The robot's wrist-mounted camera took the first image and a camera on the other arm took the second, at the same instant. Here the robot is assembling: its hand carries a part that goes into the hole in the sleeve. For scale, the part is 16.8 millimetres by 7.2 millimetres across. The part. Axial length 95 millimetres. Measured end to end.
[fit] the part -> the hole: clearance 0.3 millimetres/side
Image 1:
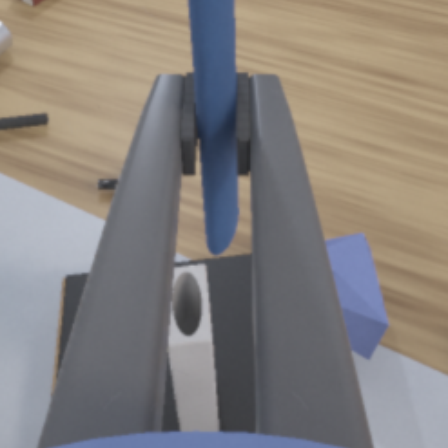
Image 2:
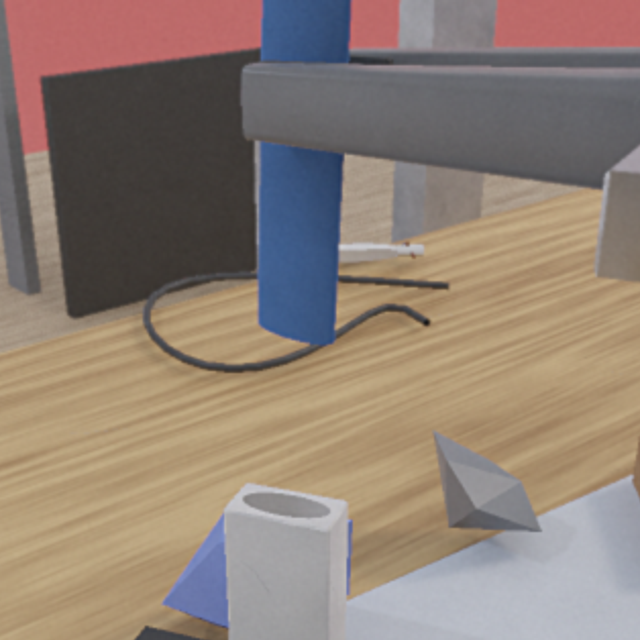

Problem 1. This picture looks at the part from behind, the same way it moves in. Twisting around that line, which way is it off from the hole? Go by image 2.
Clockwise.

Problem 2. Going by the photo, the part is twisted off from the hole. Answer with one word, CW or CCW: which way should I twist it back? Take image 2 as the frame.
CCW

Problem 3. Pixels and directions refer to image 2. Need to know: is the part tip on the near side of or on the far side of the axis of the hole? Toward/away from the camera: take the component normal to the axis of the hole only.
far side

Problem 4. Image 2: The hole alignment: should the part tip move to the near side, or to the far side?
near side

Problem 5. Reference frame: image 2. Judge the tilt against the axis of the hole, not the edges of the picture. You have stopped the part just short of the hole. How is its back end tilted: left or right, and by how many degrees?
Right, 2°

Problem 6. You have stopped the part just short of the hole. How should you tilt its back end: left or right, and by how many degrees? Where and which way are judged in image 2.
Left, 2°

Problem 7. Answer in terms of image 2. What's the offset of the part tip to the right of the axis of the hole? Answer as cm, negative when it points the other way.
0.2

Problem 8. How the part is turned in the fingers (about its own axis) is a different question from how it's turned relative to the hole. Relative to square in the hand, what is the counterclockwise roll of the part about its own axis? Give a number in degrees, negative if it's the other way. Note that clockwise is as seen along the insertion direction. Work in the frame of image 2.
-11

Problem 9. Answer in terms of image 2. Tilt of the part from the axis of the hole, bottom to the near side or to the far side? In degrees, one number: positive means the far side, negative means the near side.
1
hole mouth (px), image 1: [187, 302]
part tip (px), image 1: [222, 222]
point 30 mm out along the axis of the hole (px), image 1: [179, 234]
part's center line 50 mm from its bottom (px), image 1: [215, 74]
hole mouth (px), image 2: [285, 505]
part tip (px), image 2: [295, 331]
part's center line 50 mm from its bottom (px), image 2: [304, 31]
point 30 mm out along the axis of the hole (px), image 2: [283, 353]
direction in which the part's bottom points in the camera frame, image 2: [-0.02, 0.86, 0.51]
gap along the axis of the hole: 3.0 cm
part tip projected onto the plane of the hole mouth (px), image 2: [296, 478]
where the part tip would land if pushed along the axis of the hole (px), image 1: [225, 291]

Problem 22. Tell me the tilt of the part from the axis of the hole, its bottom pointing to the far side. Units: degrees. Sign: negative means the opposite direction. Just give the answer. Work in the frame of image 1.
2

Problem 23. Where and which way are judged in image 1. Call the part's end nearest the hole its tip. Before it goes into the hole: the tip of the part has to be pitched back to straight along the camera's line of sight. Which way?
Toward the lens

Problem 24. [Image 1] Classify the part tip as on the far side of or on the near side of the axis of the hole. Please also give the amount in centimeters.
far side, 0.2 cm
